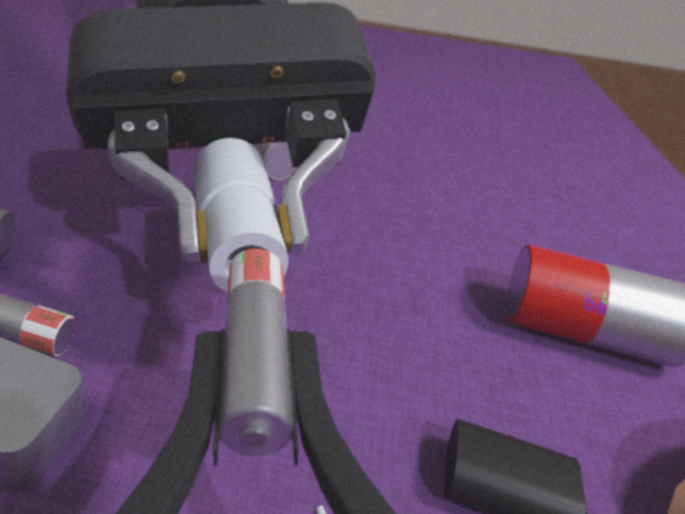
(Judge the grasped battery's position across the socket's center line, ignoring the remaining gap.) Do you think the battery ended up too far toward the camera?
Yes
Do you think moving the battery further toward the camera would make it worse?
Yes
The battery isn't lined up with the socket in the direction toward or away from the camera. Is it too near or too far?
Too near
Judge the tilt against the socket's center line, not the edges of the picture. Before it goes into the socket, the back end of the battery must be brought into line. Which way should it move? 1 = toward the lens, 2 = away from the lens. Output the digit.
2
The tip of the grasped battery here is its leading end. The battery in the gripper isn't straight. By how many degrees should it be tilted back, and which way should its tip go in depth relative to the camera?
2°, tip toward the camera
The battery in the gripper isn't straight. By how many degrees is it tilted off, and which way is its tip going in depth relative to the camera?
2°, tip away from the camera
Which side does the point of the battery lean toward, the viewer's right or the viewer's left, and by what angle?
The viewer's right, 8°
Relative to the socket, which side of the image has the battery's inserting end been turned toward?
Right
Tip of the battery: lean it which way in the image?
Left
